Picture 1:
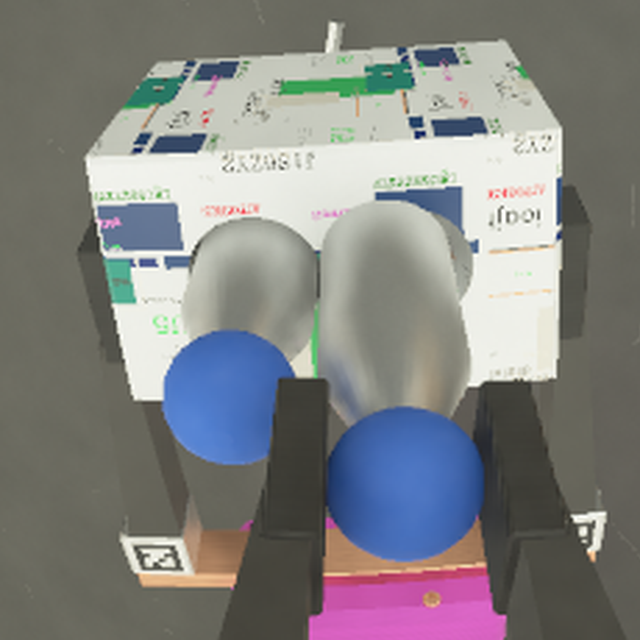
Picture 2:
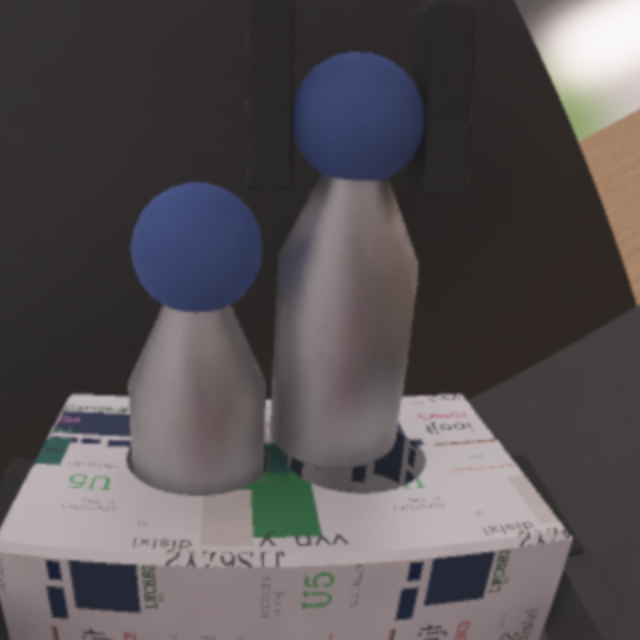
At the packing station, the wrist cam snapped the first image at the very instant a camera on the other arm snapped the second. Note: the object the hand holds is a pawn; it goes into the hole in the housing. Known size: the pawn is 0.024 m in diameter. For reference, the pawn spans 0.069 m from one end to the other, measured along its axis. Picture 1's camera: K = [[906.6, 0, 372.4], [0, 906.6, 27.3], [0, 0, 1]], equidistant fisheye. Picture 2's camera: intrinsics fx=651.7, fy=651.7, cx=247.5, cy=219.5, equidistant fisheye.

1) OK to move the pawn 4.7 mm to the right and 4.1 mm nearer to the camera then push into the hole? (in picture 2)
Not yet. Tilt the pawn's rear end 5 degrees further from the camera, pivoting on its leading end. Then make that move, and slide it straight in.
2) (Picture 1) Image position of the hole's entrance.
(405, 269)
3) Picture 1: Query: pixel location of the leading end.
(384, 253)
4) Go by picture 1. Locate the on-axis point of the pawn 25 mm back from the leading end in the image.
(391, 334)
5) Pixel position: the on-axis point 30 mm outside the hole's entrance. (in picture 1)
(415, 356)
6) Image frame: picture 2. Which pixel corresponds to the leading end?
(332, 432)
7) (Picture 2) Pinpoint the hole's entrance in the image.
(355, 455)
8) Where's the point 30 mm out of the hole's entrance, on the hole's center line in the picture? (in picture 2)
(368, 301)
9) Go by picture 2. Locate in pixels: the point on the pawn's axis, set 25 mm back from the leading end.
(344, 312)
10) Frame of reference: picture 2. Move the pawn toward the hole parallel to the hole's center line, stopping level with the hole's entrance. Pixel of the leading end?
(331, 443)
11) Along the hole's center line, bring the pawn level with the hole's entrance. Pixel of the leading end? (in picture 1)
(384, 248)
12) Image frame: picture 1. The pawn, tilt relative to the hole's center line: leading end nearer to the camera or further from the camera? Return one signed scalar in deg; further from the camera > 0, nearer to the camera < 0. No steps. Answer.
-5
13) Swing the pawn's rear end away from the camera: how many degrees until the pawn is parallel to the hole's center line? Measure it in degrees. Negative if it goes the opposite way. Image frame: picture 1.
-5
